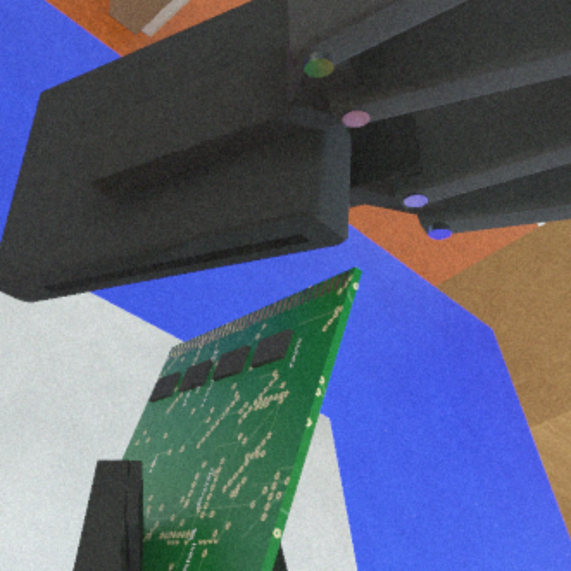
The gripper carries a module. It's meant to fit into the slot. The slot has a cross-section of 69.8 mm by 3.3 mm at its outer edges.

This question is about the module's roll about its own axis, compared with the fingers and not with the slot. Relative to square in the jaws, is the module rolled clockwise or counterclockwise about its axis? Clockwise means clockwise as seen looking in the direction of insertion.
Clockwise
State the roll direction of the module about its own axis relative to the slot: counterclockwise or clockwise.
Counterclockwise
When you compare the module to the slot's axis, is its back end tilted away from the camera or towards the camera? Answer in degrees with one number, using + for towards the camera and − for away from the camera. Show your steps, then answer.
If it were straight, the module would be seen about 71° from end-on
It's seen about 62° from end-on
Its back end leans 71 - 62 = 9° towards the camera, so its leading end points away from the camera
Answer: 9
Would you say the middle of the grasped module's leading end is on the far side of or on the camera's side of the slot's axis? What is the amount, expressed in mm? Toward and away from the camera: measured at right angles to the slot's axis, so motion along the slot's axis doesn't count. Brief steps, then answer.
Leading end at (252, 314), slot at (159, 267)
Gap along the axis ≈ 5.3 mm
Pushed straight in, it lands at (254, 290)
Its miss has a component of 10.8 px away from the camera
Scale that way ≈ 1.77 px/mm
Offset = 10.8 / 1.77 = 6.1 mm
Answer: Far side, 6.1 mm
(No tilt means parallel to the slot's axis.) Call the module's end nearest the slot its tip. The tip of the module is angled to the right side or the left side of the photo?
It is angled to the right side.
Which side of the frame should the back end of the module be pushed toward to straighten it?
Right
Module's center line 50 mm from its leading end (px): (155, 562)
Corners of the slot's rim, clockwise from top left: (42, 286), (300, 234), (311, 241), (52, 291)
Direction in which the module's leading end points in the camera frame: [0.38, -0.71, 0.59]
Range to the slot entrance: 16.5 cm
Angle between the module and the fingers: 43°
